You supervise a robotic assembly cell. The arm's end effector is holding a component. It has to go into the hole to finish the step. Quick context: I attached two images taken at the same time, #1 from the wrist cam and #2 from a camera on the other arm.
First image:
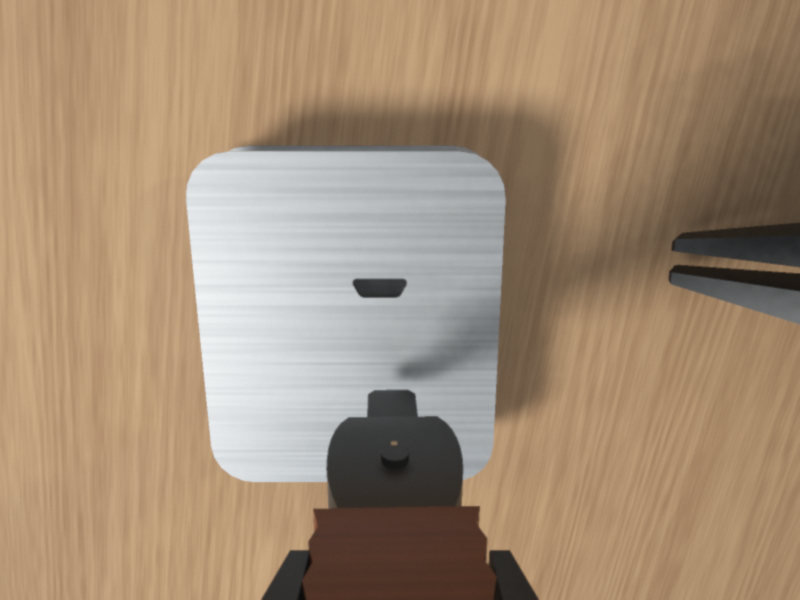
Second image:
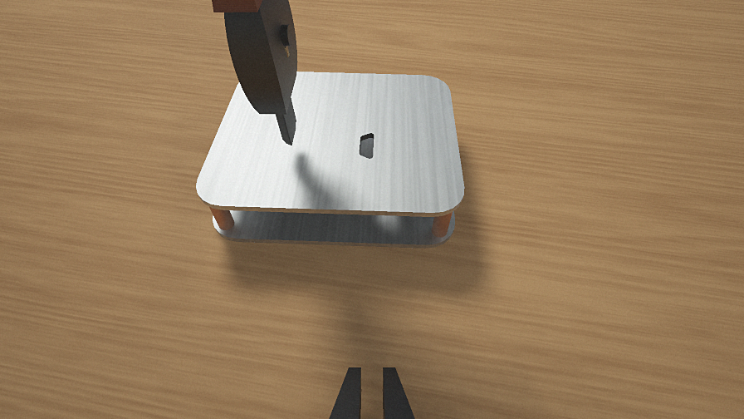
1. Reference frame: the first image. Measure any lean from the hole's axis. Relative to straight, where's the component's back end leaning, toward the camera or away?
It's leaning away from the camera.
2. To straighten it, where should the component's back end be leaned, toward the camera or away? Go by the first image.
It should be leaned toward the camera.
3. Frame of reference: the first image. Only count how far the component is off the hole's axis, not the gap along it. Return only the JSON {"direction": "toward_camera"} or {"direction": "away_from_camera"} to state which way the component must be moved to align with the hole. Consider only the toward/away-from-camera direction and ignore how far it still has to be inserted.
{"direction": "toward_camera"}
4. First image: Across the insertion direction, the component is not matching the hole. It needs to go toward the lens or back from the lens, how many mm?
Toward the lens, 23.3 mm.
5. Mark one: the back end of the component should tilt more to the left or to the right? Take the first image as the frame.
left
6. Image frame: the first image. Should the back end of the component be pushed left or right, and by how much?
Left, 2°
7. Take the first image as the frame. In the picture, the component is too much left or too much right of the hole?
Too much right
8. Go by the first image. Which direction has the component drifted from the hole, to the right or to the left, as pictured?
It has drifted to the right.
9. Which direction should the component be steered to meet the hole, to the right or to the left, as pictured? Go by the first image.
It should be steered to the left.
